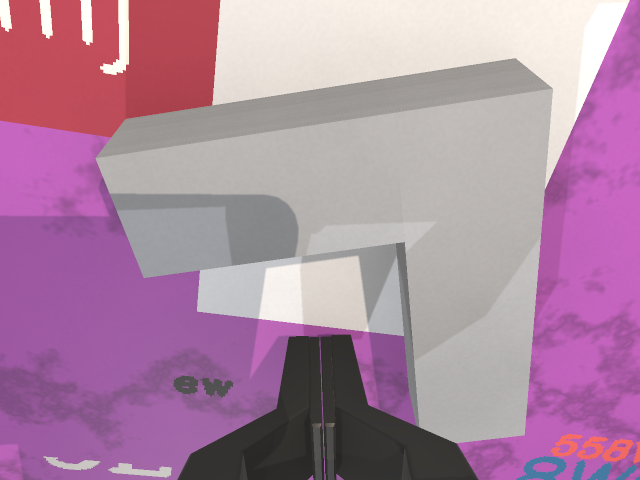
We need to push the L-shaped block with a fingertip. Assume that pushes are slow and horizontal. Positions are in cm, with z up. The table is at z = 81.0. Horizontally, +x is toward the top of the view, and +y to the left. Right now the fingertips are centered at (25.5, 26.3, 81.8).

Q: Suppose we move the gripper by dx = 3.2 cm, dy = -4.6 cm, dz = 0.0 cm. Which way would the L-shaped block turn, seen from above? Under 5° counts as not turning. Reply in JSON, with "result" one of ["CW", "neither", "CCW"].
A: {"result": "CCW"}
